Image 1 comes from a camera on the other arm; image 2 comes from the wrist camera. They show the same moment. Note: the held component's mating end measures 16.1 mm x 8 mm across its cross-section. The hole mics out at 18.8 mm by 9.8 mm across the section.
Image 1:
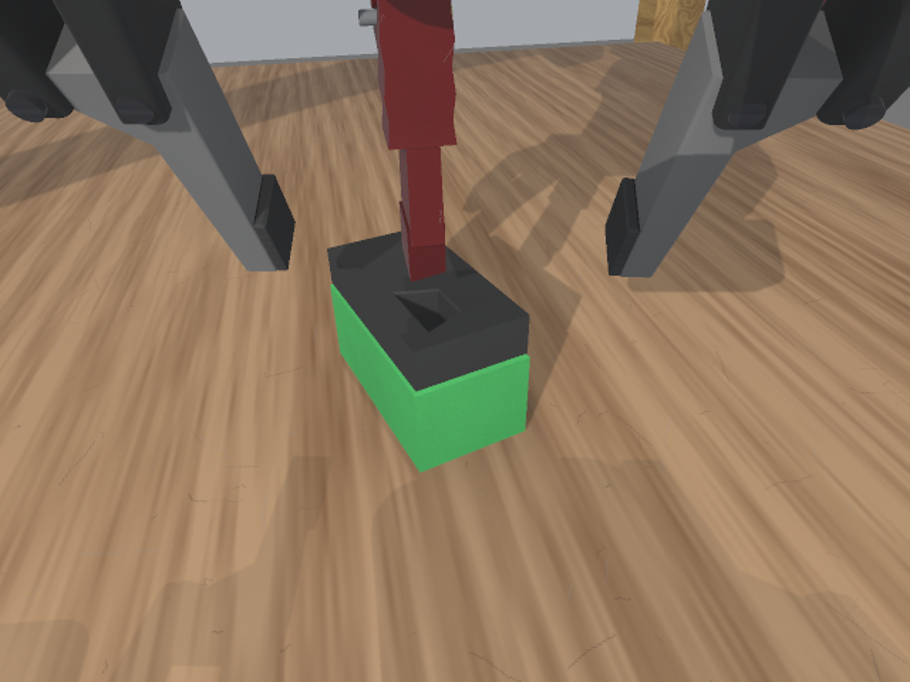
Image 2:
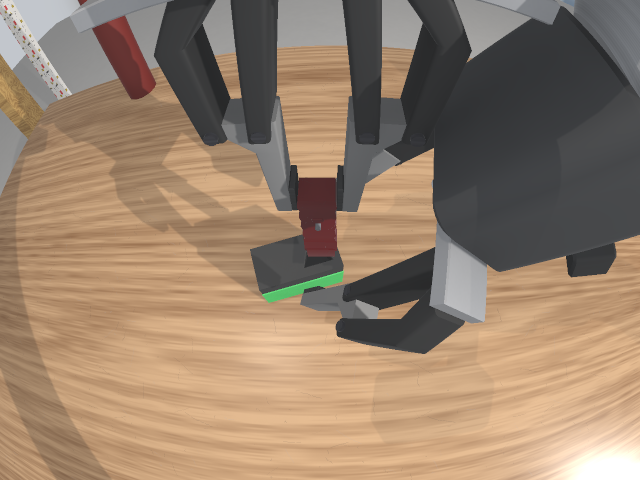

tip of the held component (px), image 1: (424, 263)
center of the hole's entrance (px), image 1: (429, 305)
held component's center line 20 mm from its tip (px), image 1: (419, 173)
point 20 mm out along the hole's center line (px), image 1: (426, 226)
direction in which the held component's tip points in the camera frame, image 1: [0.02, 0.82, 0.56]
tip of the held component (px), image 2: (321, 250)
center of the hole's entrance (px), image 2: (316, 256)
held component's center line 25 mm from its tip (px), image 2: (320, 233)
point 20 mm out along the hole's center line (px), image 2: (315, 244)
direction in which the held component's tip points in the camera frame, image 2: [0.04, 0.39, 0.92]
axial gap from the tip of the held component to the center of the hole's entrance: 13.0 mm
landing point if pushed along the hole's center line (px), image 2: (321, 258)
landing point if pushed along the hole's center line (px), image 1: (427, 314)
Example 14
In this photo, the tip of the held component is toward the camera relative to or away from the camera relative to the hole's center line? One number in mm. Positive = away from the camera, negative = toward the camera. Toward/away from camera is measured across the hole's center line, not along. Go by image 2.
-1.5
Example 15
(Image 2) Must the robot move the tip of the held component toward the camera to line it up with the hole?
no
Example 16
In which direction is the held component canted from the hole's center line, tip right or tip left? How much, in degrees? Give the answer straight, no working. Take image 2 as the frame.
right, 1°
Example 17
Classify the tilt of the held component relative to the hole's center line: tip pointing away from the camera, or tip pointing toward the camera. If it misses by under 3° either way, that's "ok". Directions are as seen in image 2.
ok
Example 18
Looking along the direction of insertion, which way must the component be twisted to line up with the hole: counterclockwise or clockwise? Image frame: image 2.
counterclockwise
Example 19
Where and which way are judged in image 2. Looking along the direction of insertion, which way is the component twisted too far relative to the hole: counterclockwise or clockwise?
clockwise
